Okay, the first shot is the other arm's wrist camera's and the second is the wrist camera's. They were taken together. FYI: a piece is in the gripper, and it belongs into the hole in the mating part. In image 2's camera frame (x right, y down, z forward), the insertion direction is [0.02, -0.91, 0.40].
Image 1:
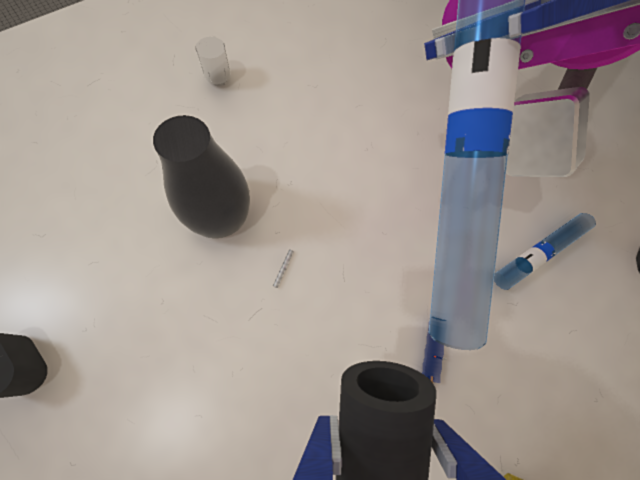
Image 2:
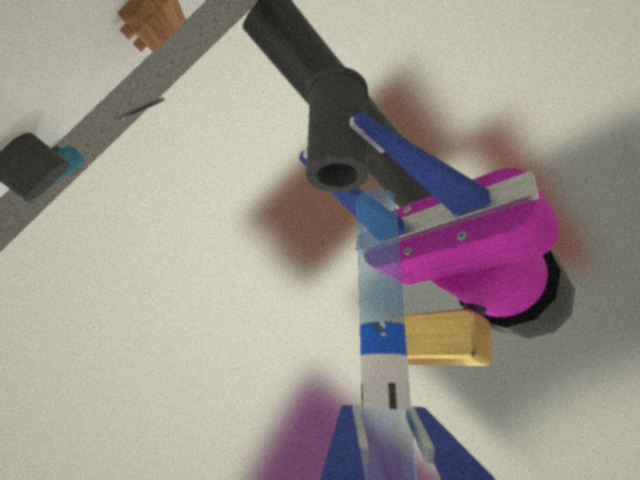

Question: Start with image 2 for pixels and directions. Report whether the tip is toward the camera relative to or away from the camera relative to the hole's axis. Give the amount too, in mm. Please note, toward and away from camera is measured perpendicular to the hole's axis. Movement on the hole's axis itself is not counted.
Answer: toward, 7.9 mm

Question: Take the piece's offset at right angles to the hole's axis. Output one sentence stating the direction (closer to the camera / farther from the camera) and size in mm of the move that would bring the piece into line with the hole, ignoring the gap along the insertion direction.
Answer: Move it 7.9 mm farther from the camera.
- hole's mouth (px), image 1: (387, 383)
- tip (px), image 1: (456, 339)
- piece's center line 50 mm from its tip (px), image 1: (475, 152)
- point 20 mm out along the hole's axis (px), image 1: (392, 317)
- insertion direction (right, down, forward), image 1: [-0.05, 0.99, 0.13]
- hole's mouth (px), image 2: (337, 175)
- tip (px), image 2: (375, 197)
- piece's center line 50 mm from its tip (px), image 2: (382, 327)
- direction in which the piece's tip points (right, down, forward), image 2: [0.02, -0.91, 0.40]
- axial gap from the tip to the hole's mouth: 16.0 mm
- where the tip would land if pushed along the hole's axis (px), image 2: (373, 163)
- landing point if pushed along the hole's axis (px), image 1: (451, 393)
